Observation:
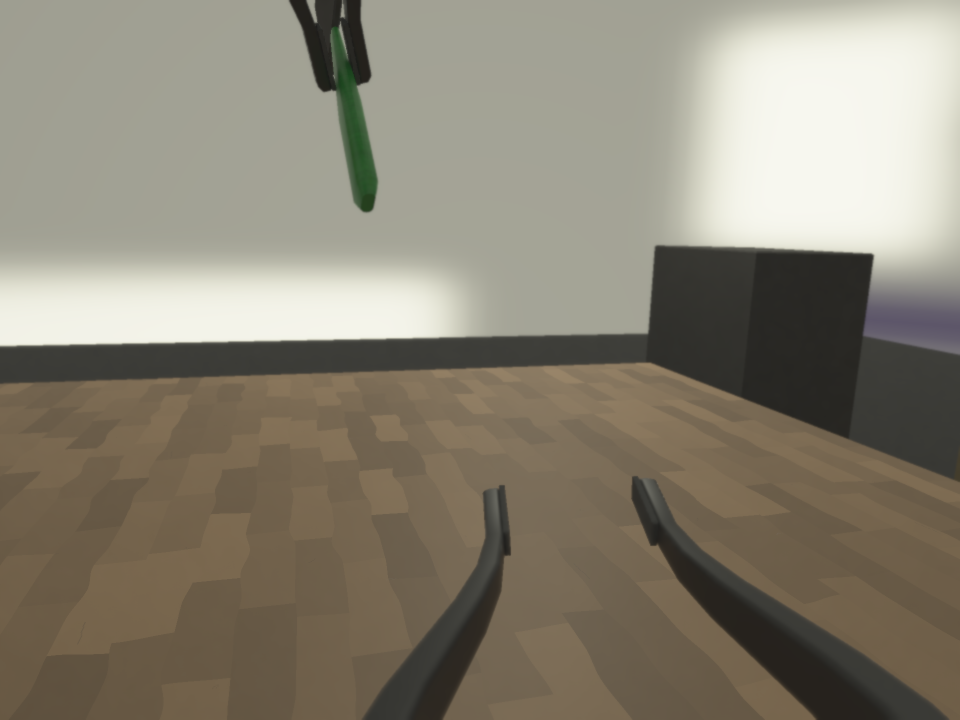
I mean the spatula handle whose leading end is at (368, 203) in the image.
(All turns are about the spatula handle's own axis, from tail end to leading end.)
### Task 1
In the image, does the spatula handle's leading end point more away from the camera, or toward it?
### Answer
toward
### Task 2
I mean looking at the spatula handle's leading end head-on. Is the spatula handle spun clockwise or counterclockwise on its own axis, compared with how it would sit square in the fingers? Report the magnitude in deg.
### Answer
clockwise, 16°
